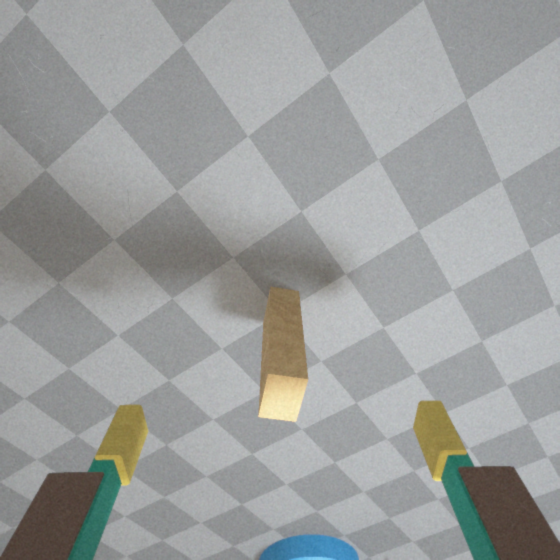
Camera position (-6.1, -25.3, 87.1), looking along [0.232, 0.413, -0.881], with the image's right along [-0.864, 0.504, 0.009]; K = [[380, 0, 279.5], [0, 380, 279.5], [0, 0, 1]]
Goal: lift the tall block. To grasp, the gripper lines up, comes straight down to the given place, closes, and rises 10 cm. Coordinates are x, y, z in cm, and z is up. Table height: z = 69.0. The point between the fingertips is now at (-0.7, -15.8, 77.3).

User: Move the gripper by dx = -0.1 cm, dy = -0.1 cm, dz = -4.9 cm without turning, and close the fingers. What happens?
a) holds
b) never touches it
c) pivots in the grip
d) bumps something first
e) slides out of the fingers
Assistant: a

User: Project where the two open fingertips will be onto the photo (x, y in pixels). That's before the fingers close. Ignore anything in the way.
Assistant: (177, 335) and (383, 332)

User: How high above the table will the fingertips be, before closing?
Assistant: 3.4 cm

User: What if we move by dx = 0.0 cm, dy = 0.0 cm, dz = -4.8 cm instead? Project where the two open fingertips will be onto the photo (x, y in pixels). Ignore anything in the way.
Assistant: (176, 337) and (382, 334)

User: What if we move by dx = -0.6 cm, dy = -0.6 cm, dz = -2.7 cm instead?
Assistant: (168, 352) and (403, 349)
